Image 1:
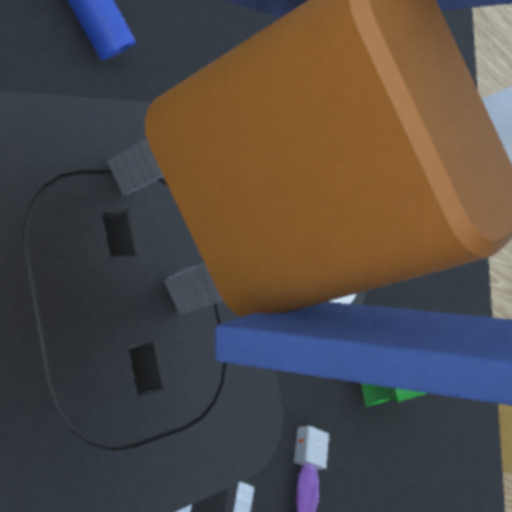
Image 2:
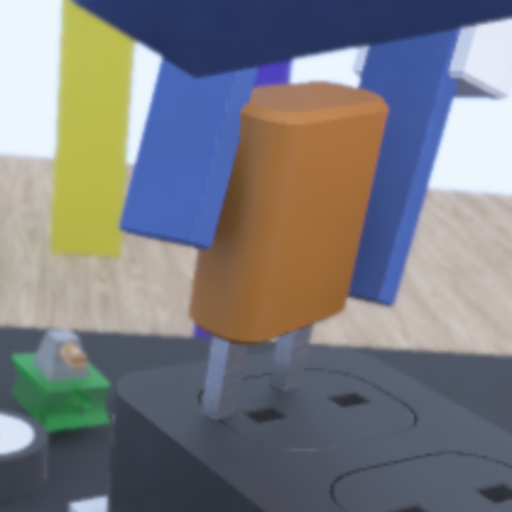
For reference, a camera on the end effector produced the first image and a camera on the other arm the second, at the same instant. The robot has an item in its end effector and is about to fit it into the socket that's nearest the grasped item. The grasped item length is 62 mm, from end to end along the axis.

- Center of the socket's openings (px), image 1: (133, 299)
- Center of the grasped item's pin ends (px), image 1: (150, 234)
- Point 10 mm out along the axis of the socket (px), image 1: (172, 286)
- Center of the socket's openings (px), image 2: (308, 406)
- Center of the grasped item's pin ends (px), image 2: (252, 400)
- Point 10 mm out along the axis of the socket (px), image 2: (315, 362)
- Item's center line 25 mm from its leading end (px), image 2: (273, 288)
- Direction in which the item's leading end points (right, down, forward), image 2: [-0.14, 0.85, 0.51]
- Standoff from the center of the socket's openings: 0.0005 m
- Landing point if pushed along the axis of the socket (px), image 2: (252, 402)
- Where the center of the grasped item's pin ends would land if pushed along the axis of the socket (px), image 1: (148, 235)
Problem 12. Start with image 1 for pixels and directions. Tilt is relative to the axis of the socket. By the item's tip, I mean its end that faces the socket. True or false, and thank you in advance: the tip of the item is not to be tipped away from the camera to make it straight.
True
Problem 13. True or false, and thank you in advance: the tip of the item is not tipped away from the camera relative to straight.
False
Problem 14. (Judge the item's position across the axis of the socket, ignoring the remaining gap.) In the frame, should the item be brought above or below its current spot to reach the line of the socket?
Below
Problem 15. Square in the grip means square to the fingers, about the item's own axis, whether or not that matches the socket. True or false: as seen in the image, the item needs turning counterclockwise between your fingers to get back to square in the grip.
False
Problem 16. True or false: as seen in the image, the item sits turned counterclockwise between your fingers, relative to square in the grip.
True
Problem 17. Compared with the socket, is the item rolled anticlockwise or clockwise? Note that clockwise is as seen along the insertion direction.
Anticlockwise
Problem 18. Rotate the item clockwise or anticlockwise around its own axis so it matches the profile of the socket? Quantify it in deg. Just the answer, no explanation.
16.5° clockwise
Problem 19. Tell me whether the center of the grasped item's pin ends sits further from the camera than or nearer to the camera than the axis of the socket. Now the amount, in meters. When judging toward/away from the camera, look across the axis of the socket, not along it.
0.0075 m further
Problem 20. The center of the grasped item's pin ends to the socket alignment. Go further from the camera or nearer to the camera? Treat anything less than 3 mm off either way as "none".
Nearer
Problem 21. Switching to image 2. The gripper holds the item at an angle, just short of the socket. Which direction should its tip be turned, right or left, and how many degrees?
Right, 2.4 degrees
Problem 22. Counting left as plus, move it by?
-11.6 mm
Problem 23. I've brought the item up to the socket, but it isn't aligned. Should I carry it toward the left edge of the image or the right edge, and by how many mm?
The right edge, 11.6 mm
